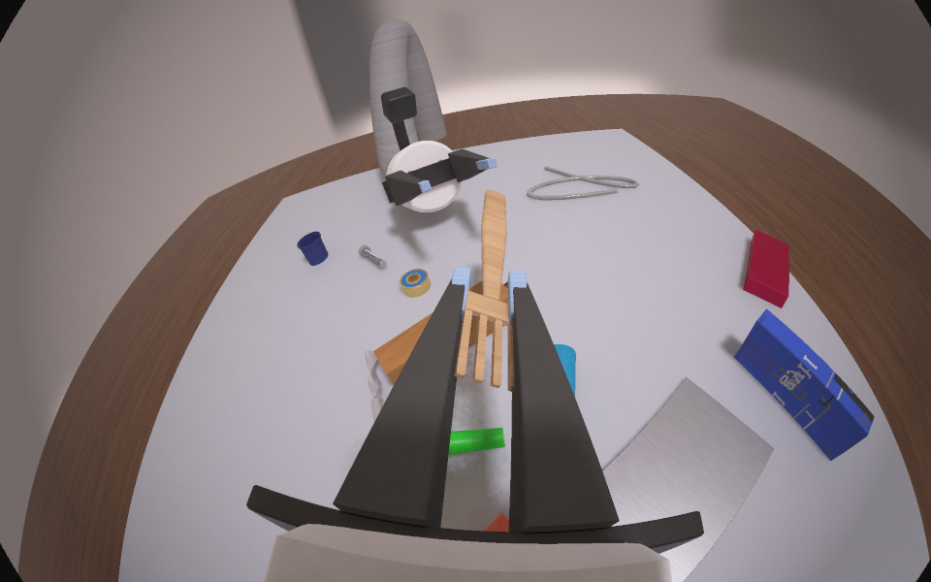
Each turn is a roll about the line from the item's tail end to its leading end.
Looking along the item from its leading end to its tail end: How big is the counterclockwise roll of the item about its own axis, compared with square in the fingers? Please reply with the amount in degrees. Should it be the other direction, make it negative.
+19.3
